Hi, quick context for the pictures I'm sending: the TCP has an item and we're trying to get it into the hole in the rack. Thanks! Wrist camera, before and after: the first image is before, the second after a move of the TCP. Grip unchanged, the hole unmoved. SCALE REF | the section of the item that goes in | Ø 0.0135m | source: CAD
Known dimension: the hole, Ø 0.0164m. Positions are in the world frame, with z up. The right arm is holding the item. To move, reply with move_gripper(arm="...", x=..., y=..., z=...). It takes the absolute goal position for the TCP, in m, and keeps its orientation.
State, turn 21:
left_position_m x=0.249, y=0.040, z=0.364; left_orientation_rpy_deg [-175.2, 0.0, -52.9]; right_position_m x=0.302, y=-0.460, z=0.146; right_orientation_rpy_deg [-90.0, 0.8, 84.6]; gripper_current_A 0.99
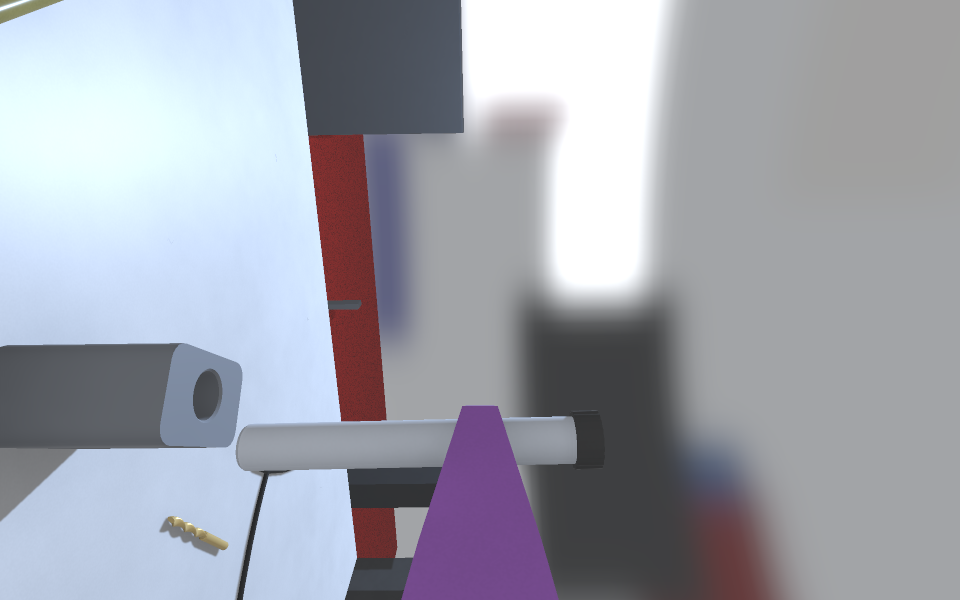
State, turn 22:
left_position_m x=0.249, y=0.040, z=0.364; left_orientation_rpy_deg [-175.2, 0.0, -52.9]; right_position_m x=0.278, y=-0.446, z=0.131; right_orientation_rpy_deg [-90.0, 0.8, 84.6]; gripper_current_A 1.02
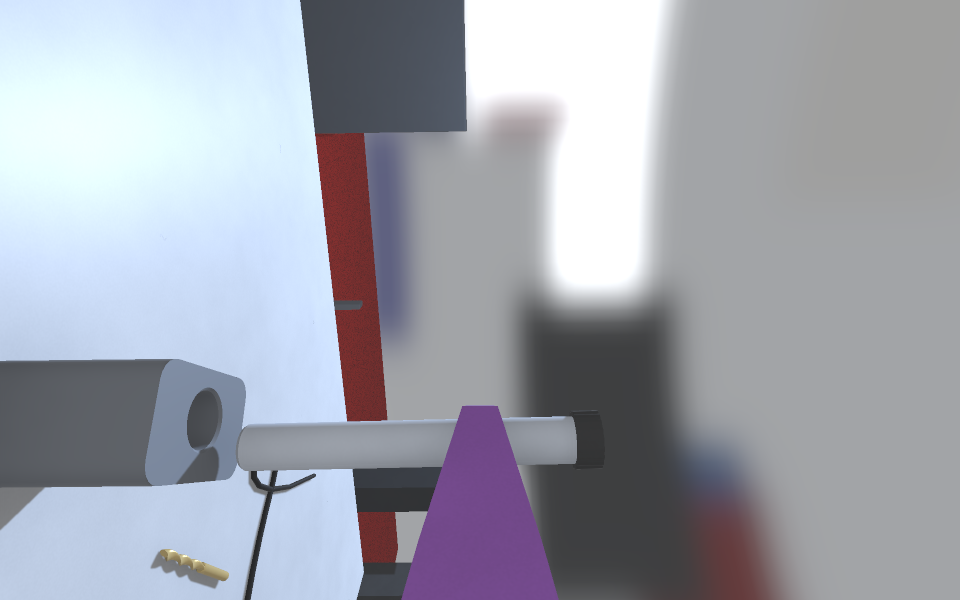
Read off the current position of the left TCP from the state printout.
x=0.249, y=0.040, z=0.364
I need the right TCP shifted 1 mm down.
move_gripper(arm="right", x=0.278, y=-0.446, z=0.130)
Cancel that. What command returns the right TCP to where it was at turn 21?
move_gripper(arm="right", x=0.302, y=-0.460, z=0.146)
